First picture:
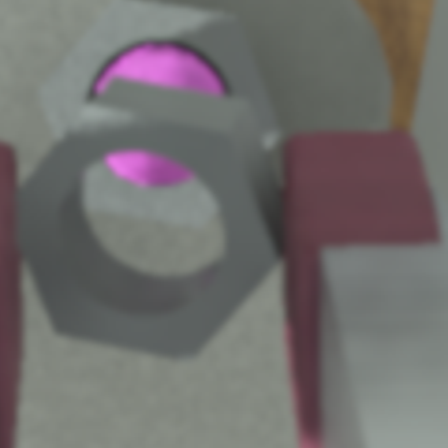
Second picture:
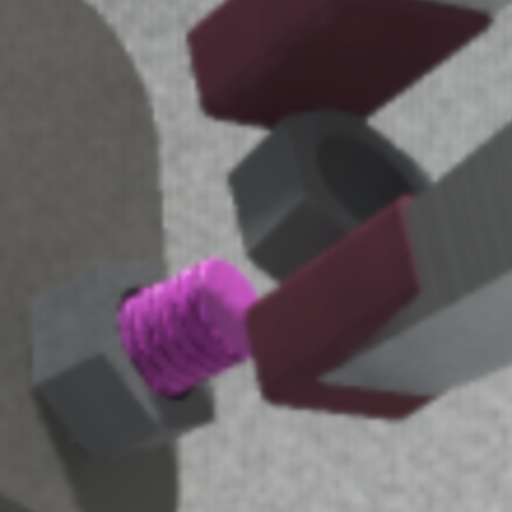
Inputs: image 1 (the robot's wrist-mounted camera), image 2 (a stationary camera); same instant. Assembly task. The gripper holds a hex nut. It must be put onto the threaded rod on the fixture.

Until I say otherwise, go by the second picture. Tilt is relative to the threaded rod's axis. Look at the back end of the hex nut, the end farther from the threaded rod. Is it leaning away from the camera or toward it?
Toward it

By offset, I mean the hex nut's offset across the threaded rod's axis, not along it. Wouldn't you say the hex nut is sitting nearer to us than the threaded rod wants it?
Yes

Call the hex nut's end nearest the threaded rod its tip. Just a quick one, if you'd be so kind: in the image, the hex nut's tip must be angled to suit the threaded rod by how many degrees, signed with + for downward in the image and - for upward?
-16°

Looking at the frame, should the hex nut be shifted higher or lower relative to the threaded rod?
Lower

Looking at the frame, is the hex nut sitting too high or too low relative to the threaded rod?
Too high

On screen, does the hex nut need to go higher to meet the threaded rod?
No
